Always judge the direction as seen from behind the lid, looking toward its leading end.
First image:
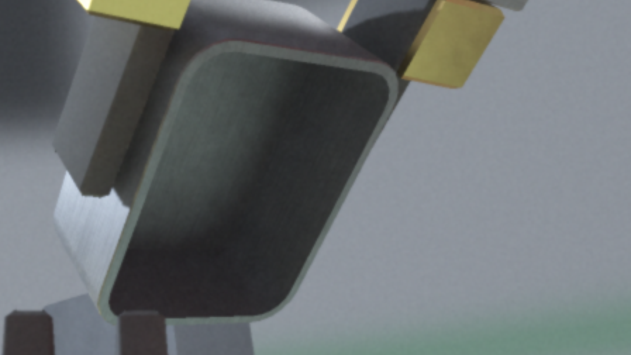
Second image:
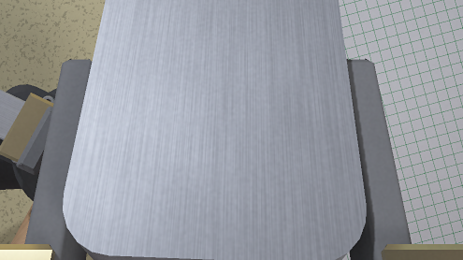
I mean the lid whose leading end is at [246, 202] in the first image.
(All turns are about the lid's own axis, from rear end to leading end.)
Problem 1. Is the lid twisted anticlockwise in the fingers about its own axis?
no

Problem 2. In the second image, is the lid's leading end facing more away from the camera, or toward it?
away

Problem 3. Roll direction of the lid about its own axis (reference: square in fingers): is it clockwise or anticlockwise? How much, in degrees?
2 degrees clockwise
